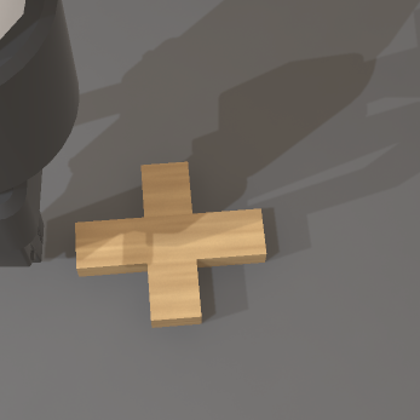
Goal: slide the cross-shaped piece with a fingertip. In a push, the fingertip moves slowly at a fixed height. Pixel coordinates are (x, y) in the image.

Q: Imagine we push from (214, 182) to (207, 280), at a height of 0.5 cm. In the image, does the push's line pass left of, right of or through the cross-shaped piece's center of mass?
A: Right of it

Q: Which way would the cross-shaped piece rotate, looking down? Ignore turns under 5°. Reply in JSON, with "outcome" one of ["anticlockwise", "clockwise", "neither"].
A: {"outcome": "clockwise"}
